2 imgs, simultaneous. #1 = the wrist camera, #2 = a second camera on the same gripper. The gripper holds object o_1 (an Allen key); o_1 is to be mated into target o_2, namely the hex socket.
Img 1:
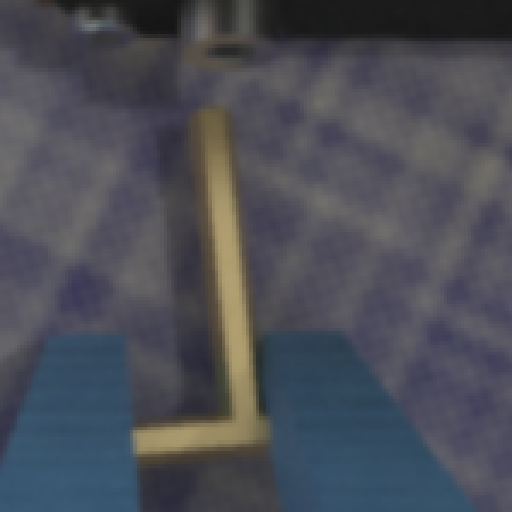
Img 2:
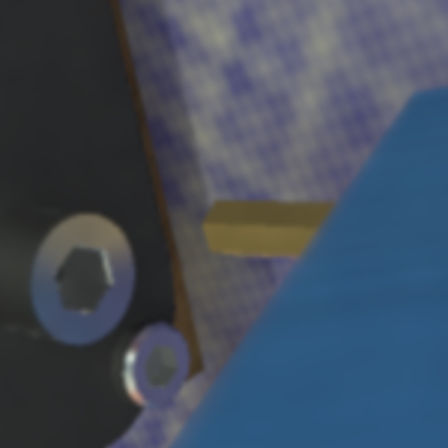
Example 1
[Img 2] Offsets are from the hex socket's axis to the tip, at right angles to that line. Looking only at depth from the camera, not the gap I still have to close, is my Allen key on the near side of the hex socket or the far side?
It's on the far side.
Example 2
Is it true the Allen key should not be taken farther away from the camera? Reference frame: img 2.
Yes
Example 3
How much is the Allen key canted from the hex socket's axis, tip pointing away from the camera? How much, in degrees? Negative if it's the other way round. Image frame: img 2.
2
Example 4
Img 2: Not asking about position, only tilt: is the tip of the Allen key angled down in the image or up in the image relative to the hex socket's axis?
Down
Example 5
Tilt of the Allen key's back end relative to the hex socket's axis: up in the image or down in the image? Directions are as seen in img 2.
Up
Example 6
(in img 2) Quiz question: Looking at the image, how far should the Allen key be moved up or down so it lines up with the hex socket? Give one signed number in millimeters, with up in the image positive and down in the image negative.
-5 mm
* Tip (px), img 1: (209, 112)
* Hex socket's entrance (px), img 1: (231, 52)
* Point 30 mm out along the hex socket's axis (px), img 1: (241, 383)
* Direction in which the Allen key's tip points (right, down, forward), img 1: [-0.10, -0.98, 0.17]
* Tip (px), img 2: (222, 226)
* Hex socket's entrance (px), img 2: (84, 279)
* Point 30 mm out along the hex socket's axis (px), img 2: (412, 341)
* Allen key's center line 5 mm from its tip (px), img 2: (269, 228)
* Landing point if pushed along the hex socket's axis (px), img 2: (207, 224)
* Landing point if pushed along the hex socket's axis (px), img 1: (209, 96)
